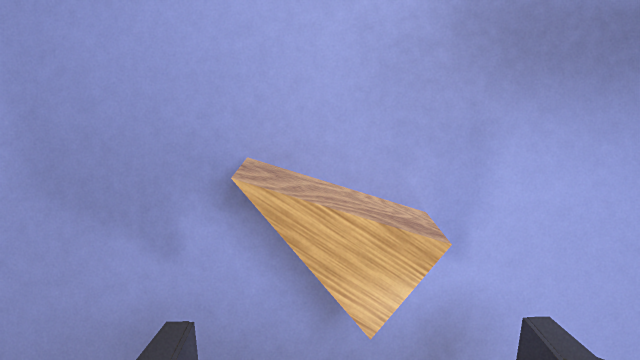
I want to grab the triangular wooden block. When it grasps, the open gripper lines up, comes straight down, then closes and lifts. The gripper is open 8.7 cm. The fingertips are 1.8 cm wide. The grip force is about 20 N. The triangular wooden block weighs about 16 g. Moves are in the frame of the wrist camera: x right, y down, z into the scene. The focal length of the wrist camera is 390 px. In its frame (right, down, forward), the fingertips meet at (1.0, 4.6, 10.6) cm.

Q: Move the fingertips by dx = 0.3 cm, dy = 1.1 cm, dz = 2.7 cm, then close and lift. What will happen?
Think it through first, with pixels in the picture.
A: Open fingertips: (232, 347) and (486, 343)
Their height above the table: 0.8 cm
Way in: clear.
Between the pads: nothing. They close 0.7 cm to the side of it.
Answer: The fingers miss it, and close on air.
